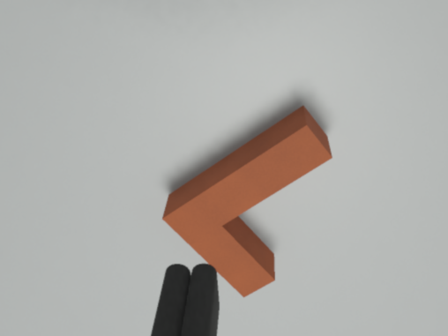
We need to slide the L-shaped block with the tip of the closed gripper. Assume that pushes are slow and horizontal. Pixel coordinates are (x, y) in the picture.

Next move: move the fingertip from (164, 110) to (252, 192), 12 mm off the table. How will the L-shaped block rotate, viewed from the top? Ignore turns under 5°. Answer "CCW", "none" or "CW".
CW
